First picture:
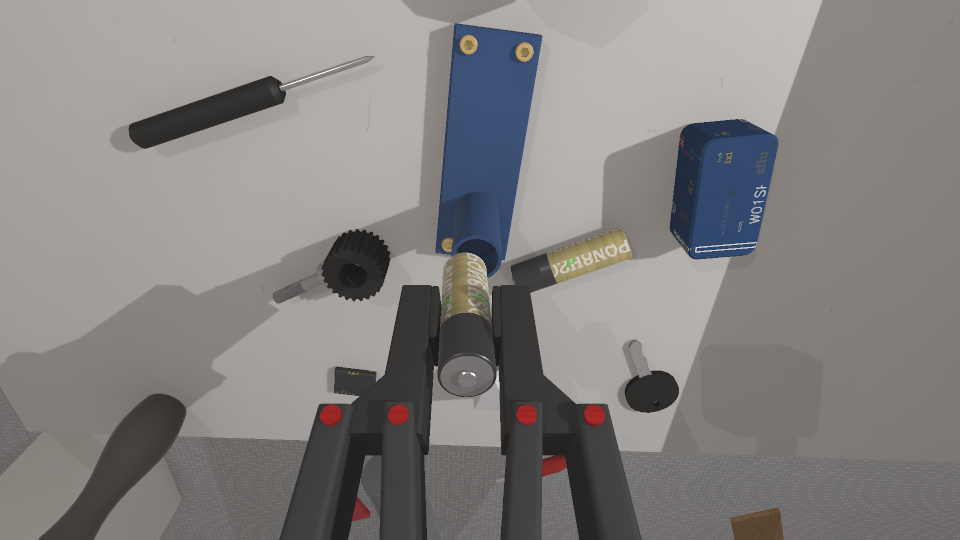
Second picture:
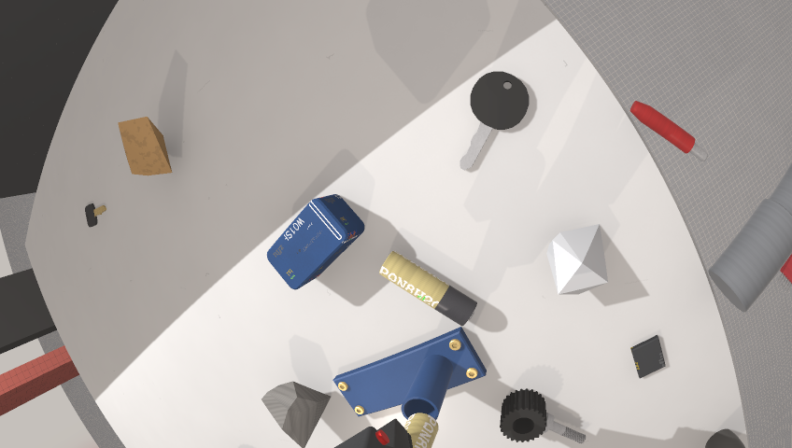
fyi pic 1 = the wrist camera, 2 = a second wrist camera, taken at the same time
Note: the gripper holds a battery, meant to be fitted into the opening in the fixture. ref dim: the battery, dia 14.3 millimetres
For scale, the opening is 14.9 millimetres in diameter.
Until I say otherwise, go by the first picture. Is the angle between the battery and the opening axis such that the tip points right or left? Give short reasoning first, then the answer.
Tip at (464, 271)
50 mm back along its center line: (467, 376)
If it were straight, that would be at (459, 377)
The difference has a component of 7.7 px right
At about 4.15 px/mm, that's 7.7 / 4.15 = 1.9 mm
Its back end leans asin(1.9 / 50) = 2° that way, so its tip points left
Answer: Left
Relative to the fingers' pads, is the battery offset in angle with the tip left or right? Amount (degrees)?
2° left
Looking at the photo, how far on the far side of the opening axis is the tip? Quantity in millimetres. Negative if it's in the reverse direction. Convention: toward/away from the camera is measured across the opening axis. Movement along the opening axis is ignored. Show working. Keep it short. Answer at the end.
The first picture: tip at (464, 271), opening at (476, 258)
The second picture: tip at (423, 424), opening at (419, 411)
Let g be the gap along the axis, d the offset away from the first picture's camera, and s the offset to the right in the first picture
s ≈ -3.7 mm
In the first picture it looks 4.1 mm out along the axis: 0.49 g + 0.87 d + 0.02 s = 4.1
In the second picture it looks 5.2 mm out along the axis: 0.66 g - 0.59 d - 0.47 s = 5.2
Solving: g = 6.3 mm, d = 1.2 mm
Answer: +1.2
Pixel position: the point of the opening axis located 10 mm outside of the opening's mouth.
(476, 273)
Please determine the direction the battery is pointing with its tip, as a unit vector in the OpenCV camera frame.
[-0.04, -0.51, 0.86]
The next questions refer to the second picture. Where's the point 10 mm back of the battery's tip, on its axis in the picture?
(416, 438)
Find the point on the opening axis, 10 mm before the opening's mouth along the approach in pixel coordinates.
(413, 425)
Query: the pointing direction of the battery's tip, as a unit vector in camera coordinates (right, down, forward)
[0.32, -0.14, 0.94]
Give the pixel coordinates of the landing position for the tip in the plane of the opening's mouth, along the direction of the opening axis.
(426, 416)
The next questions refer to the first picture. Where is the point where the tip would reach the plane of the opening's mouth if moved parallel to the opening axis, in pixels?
(465, 261)
